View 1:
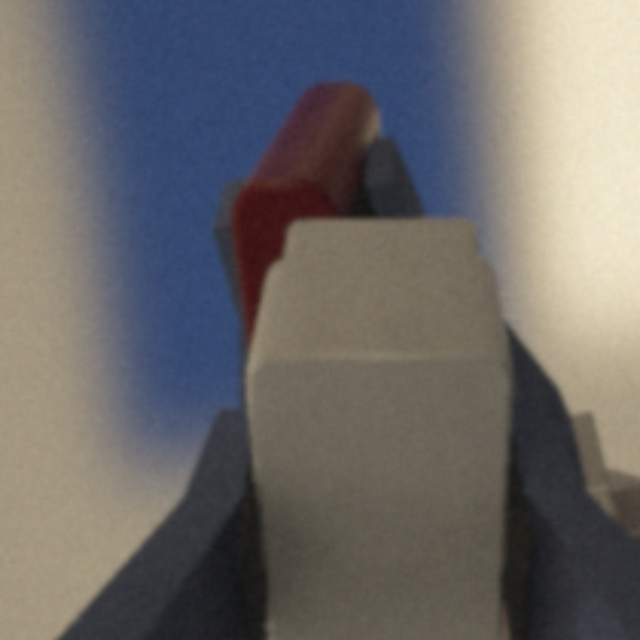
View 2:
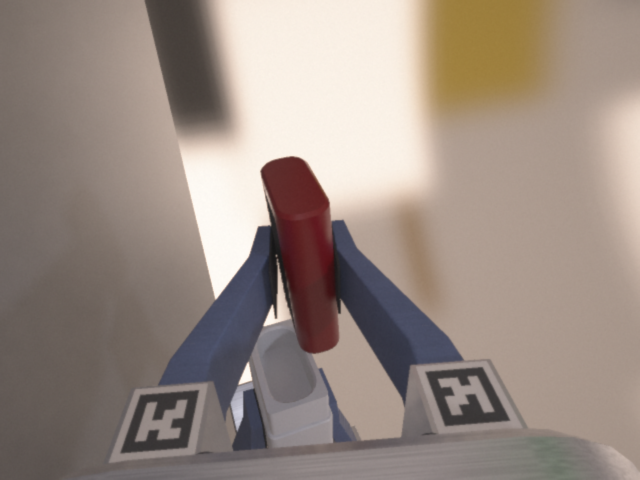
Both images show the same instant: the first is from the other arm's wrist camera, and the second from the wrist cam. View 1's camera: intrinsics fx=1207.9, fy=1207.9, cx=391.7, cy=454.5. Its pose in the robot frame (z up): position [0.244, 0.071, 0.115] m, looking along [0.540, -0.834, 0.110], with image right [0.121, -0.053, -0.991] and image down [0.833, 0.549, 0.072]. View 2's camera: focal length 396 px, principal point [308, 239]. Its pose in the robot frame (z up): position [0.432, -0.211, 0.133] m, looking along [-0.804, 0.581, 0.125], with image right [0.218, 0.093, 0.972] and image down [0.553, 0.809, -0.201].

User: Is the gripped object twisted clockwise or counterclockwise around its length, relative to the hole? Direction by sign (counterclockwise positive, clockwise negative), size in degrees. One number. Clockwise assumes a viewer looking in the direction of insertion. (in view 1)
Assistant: -4

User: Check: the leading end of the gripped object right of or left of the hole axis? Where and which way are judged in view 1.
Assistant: left

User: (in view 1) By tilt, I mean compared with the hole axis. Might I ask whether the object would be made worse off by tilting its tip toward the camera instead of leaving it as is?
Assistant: Yes

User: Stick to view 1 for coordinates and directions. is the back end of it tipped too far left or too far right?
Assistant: right

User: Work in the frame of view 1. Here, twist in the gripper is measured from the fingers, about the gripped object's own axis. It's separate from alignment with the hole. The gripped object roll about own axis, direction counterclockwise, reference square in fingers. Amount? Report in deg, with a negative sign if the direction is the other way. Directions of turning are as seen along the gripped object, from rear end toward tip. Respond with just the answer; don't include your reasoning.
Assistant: 12

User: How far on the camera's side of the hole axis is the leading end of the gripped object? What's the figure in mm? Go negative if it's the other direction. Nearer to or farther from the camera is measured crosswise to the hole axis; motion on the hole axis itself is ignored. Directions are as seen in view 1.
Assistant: 1

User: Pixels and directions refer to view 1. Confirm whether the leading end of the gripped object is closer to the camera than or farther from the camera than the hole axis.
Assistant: closer
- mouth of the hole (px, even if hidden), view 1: [385, 368]
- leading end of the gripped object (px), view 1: [292, 296]
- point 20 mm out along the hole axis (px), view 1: [386, 304]
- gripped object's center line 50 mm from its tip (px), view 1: [333, 196]
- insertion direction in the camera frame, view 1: [0.00, 0.54, -0.84]
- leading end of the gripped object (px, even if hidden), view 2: [311, 318]
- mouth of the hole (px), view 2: [283, 360]
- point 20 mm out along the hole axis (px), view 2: [279, 327]
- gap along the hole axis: 17 mm
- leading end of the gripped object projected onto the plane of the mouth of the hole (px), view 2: [312, 346]
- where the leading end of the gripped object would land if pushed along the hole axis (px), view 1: [283, 352]
